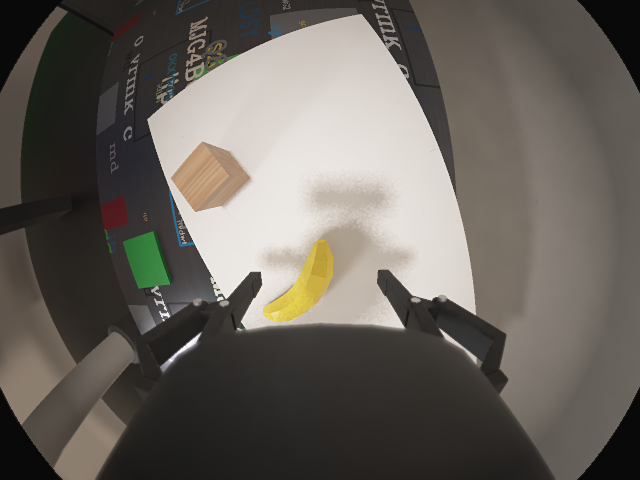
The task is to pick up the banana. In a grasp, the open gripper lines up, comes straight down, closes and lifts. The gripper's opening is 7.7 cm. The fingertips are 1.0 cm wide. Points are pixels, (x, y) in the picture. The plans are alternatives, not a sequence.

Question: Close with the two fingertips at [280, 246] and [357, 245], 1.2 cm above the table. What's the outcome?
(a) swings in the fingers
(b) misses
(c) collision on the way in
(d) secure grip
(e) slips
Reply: e

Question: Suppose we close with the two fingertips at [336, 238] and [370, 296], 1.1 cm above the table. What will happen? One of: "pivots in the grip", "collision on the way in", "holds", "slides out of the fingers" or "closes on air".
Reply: closes on air

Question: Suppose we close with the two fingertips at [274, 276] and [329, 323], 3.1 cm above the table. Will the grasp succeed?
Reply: No

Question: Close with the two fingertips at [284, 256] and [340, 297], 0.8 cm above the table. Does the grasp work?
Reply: Yes.

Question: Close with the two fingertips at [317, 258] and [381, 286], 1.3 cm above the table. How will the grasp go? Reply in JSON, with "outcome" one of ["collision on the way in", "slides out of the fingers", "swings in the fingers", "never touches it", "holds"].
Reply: {"outcome": "collision on the way in"}
